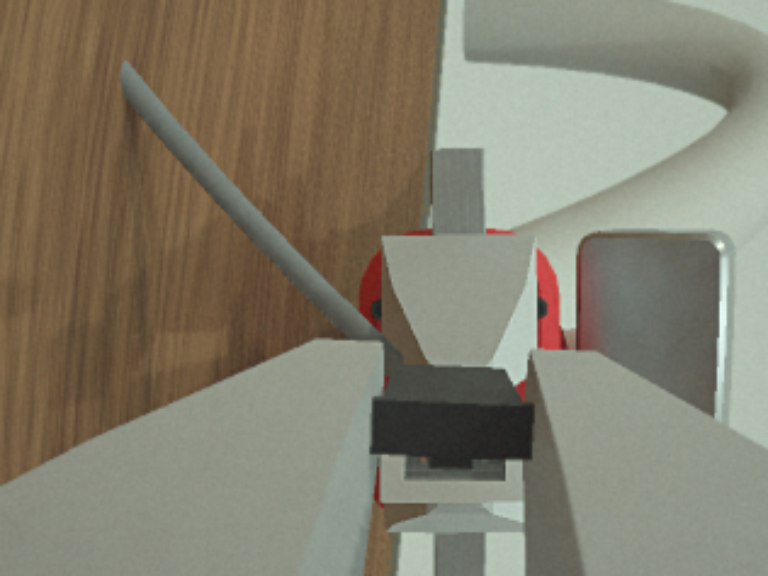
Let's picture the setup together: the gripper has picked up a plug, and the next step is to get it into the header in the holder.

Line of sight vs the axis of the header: 12°
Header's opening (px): [453, 462]
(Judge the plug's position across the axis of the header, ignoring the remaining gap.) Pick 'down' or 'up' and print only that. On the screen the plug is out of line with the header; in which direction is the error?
up
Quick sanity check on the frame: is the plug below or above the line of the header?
Above
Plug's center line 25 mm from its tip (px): [452, 424]
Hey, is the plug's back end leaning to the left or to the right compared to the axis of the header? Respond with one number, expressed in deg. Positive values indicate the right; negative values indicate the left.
+1
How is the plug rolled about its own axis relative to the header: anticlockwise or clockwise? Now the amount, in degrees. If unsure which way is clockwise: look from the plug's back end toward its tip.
Clockwise, 3°
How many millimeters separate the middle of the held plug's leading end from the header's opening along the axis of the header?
Can't tell exactly from nearly end-on: probably 7 to 19 mm. A look from the side would help.
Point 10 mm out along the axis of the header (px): [453, 480]
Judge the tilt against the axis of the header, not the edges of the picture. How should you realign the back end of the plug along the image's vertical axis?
Tilt it up
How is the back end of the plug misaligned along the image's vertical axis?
Tilted down
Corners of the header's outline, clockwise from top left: [402, 443], [505, 443], [505, 480], [402, 481]
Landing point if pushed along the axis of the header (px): [450, 376]
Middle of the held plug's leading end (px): [449, 384]
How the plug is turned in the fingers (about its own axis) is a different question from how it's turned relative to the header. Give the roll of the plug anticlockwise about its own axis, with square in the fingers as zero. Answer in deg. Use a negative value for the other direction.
0
